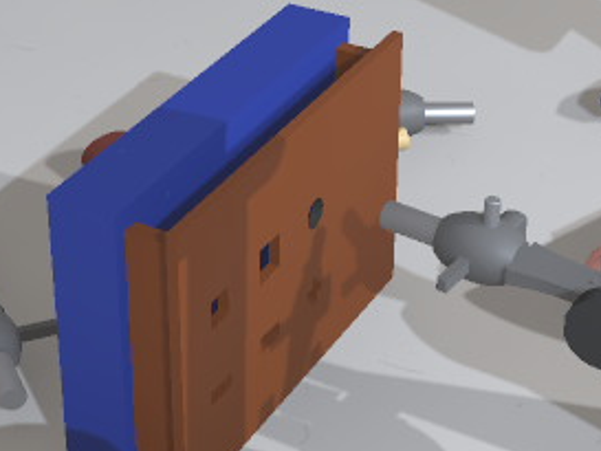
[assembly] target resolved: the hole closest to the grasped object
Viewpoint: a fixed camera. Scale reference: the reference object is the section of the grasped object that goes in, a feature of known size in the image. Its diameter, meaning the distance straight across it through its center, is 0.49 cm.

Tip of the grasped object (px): (386, 213)
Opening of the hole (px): (315, 213)
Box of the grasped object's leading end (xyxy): [379, 199, 394, 227]
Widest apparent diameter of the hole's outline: 33 px
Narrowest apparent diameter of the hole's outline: 13 px
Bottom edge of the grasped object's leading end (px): (382, 227)
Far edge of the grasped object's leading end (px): (393, 215)
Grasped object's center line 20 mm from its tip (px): (495, 253)
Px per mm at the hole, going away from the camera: 2.3
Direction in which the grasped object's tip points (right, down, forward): [-0.76, -0.29, 0.58]
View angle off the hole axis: 67°
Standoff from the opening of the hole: 12 mm
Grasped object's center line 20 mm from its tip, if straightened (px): (501, 246)
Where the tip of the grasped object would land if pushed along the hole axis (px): (323, 195)
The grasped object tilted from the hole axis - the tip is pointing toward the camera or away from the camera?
Away
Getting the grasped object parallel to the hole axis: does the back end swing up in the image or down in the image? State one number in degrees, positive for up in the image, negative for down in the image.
4
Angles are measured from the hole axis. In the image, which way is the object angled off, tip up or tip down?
Tip up
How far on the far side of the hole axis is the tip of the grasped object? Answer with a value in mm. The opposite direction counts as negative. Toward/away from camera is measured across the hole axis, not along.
1
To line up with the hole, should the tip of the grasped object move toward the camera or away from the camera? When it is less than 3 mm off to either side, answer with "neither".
neither
